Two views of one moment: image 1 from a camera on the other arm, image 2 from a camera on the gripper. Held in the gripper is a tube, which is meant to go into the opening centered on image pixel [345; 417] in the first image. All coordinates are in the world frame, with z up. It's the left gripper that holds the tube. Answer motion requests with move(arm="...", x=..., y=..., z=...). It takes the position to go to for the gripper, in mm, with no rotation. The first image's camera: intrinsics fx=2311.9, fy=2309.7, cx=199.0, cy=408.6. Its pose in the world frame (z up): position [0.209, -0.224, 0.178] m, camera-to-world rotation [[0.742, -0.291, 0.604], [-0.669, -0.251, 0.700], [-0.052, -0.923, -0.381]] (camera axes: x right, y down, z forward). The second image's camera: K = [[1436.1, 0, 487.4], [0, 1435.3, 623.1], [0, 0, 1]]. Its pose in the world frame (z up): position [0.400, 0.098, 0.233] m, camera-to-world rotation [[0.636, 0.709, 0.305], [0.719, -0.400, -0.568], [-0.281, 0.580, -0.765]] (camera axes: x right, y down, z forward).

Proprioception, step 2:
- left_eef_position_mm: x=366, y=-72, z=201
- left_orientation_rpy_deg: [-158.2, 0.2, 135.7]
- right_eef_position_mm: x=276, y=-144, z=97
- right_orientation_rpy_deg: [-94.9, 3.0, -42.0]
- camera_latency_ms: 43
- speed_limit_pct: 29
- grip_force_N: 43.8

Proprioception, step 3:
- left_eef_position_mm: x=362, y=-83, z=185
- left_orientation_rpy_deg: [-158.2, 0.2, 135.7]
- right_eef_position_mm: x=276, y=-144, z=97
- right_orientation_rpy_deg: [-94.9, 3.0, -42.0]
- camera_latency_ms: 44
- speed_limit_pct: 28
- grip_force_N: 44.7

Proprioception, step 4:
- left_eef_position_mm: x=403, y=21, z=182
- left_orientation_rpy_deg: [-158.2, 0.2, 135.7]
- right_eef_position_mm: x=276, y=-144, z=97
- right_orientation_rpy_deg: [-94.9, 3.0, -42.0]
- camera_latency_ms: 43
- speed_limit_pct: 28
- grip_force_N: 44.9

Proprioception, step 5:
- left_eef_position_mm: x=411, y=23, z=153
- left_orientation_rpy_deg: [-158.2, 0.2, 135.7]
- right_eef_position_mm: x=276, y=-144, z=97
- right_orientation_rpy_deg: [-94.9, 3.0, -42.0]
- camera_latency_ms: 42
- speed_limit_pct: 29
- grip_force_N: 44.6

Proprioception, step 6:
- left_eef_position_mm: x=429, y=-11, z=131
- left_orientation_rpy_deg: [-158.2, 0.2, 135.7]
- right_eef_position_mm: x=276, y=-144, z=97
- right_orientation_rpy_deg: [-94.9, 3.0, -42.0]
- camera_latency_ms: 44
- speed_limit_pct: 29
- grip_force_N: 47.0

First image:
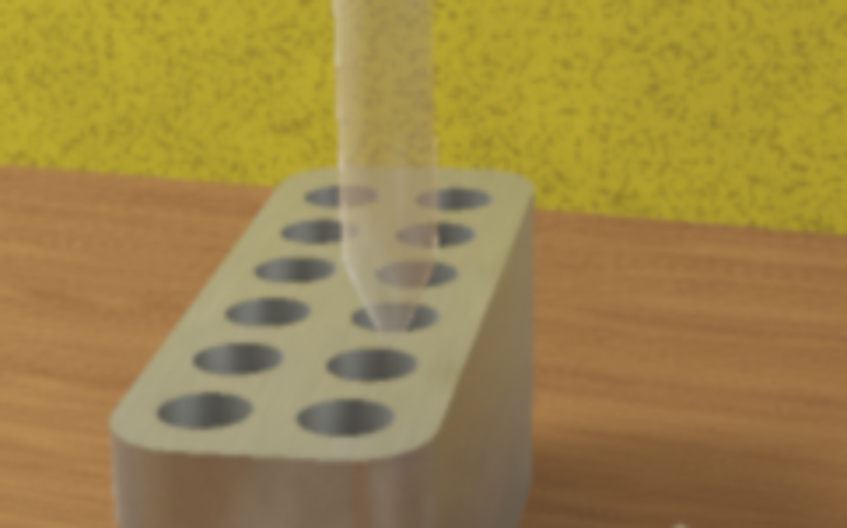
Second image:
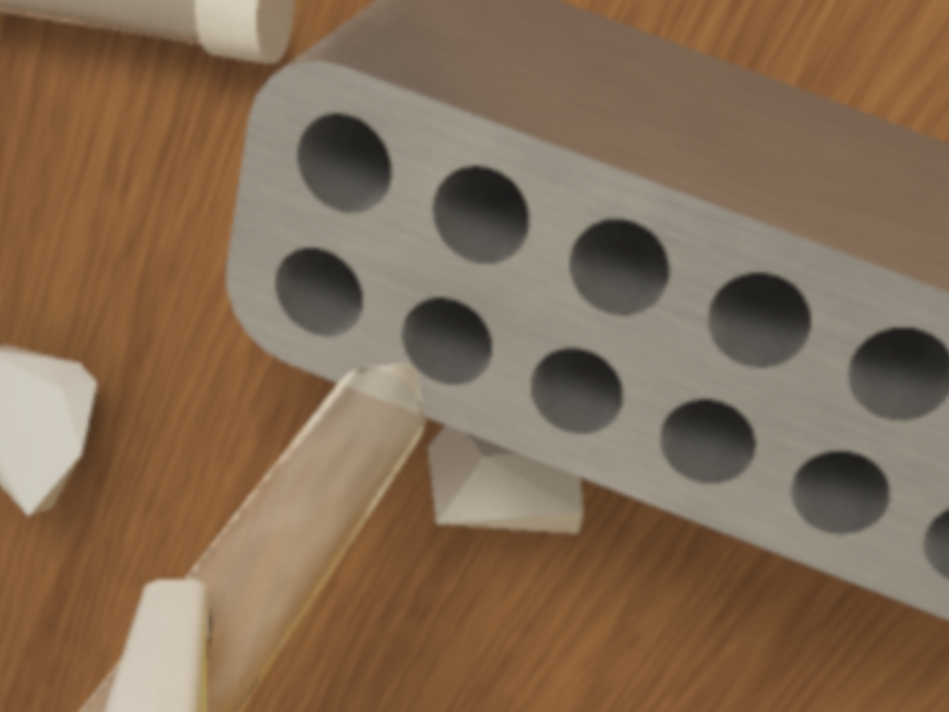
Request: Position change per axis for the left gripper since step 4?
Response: x=26, y=-32, z=-51

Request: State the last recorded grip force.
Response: 47.0 N

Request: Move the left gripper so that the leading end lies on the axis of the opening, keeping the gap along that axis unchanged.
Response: move(arm="left", x=413, y=-17, z=131)
